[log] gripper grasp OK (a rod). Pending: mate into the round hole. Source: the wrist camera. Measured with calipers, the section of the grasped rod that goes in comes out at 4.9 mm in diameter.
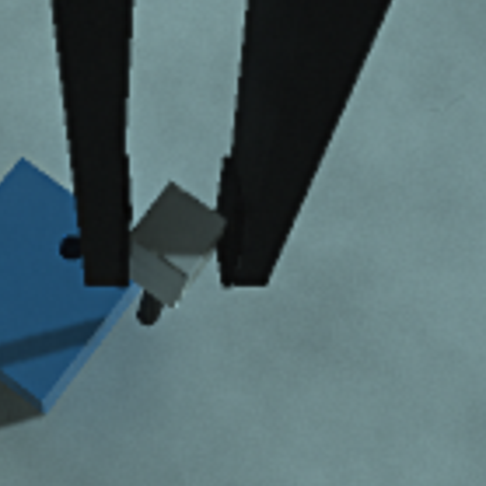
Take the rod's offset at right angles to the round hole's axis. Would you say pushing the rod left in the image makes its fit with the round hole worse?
No
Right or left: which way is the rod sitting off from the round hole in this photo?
right
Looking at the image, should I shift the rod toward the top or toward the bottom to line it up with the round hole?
Shift it toward the top of the image.
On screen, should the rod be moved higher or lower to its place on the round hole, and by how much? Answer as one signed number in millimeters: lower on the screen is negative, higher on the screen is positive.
+15.2 mm
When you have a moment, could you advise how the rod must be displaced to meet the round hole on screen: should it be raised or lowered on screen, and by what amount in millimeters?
Raised, 15.2 mm
